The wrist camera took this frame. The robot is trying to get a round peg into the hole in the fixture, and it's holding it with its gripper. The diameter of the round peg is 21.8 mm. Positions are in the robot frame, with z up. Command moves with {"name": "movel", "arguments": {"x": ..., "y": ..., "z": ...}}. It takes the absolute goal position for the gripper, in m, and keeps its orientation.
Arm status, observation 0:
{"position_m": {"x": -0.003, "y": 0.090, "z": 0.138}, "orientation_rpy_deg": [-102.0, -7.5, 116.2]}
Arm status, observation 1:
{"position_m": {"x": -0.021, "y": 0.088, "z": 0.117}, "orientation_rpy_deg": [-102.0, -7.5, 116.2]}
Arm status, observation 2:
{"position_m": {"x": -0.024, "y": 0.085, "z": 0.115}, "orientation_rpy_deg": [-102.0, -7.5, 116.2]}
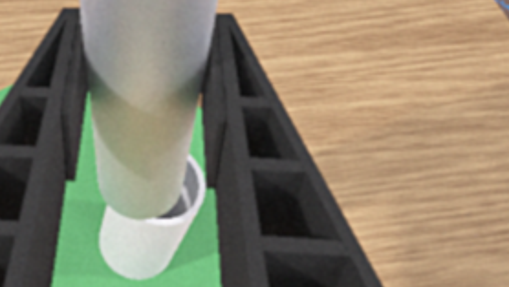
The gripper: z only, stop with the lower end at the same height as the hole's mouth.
{"name": "movel", "arguments": {"x": -0.024, "y": 0.085, "z": 0.104}}
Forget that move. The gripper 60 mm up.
{"name": "movel", "arguments": {"x": -0.024, "y": 0.085, "z": 0.175}}
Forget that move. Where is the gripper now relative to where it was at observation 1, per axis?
{"x": -0.003, "y": -0.003, "z": -0.002}
